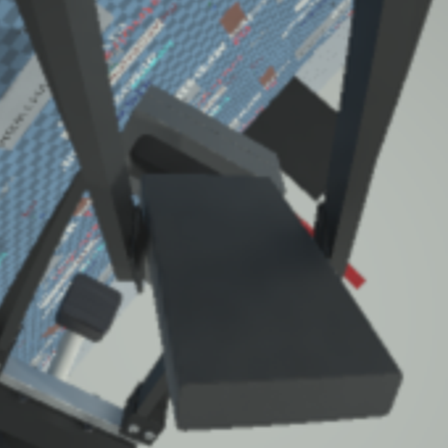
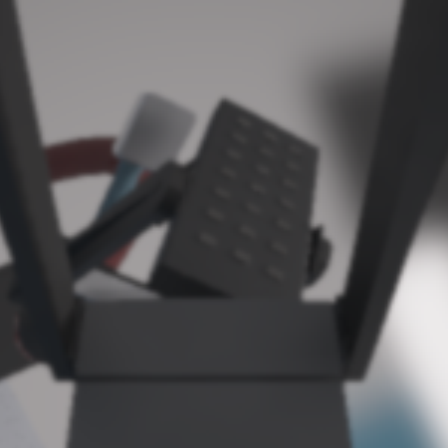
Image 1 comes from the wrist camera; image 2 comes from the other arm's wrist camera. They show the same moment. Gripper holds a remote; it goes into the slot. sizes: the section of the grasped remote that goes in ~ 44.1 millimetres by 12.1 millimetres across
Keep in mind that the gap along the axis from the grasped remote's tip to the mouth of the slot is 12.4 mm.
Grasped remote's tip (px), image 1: (205, 191)
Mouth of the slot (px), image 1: (191, 183)
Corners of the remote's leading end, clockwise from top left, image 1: (139, 173), (272, 176), (267, 209), (138, 207)
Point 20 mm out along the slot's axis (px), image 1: (188, 204)
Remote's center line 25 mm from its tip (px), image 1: (219, 223)
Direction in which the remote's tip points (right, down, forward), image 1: [-0.17, -0.56, 0.81]
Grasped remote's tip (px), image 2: (222, 309)
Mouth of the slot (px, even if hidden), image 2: (209, 334)
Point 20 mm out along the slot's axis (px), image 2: (209, 279)
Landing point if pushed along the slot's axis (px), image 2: (222, 344)
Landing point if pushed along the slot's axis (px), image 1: (206, 178)
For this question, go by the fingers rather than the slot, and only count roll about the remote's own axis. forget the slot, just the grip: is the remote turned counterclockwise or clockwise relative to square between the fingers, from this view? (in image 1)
clockwise
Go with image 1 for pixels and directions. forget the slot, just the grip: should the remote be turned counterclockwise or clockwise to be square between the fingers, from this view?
counterclockwise
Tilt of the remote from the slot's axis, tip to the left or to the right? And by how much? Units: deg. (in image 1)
11° left
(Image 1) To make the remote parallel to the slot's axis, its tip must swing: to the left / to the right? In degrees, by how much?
11° right
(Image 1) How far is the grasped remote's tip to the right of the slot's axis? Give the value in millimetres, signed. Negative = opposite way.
5
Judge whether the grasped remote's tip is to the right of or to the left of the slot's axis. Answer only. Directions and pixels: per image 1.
Right
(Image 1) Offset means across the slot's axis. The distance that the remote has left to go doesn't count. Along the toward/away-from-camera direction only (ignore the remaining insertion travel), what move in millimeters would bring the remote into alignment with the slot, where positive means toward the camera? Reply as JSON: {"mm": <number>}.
{"mm": -2}
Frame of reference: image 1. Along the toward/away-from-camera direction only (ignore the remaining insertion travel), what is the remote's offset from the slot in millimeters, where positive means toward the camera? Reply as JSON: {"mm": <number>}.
{"mm": 2}
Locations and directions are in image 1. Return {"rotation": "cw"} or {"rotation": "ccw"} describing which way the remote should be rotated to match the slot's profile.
{"rotation": "cw"}
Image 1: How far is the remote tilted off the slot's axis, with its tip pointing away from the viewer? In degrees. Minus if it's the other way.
-1
